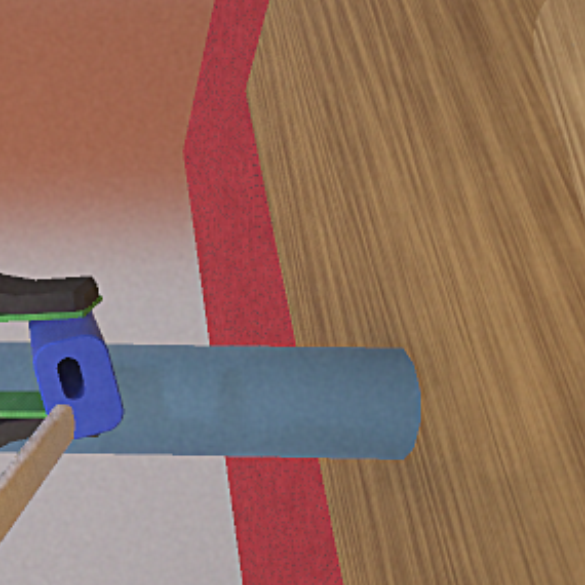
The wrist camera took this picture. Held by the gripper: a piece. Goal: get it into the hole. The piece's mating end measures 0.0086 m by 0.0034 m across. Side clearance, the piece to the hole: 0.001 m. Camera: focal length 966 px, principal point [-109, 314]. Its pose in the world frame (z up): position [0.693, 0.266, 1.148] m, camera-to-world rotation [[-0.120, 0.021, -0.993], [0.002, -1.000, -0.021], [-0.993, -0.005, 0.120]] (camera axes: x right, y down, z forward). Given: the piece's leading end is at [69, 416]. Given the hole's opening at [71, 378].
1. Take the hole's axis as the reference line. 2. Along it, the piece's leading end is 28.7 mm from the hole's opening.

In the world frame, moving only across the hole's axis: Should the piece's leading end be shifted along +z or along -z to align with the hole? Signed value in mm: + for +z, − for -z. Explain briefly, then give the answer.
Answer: Move right ≈ 2.3 mm, along [0.04, 0.23, -0.97]
Move farther from the camera ≈ 0.8 mm, along [-0.19, -0.95, -0.23]
z: 2.3 × -0.97 + 0.8 × -0.23 = -2.4 mm
Answer: -2.4

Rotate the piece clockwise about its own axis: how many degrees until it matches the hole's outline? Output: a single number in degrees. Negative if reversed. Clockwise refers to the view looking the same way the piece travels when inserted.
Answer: -4

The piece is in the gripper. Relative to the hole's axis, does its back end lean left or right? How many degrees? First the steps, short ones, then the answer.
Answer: Leading end at [69, 416]
30 mm back along its center line: [22, 478]
If it were straight, that would be at [80, 469]
The difference has a component of 58.9 px left
At about 5.54 px/mm, that's 58.9 / 5.54 = 10.6 mm
Its back end leans asin(10.6 / 30) = 21° that way, so its leading end points right
Answer: left, 21°

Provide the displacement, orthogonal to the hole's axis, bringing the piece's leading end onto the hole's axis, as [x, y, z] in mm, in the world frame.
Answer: [-0.1, -0.2, -2.5]

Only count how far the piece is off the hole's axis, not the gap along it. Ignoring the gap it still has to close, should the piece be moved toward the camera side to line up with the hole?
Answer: No

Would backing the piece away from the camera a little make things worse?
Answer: No

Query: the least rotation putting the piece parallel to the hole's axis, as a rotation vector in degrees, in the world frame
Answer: [4, 20, 5]

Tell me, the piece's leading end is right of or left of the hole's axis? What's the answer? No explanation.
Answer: left

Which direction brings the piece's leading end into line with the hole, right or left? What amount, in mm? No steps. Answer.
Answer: right, 2.3 mm

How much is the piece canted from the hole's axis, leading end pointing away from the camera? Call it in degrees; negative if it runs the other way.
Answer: -1

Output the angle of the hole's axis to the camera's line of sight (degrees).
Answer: 17°

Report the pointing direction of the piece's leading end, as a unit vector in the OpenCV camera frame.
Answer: [0.44, -0.29, 0.85]

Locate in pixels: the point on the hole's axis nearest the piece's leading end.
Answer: [80, 417]

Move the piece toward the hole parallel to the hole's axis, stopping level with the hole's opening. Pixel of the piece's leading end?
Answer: [60, 377]
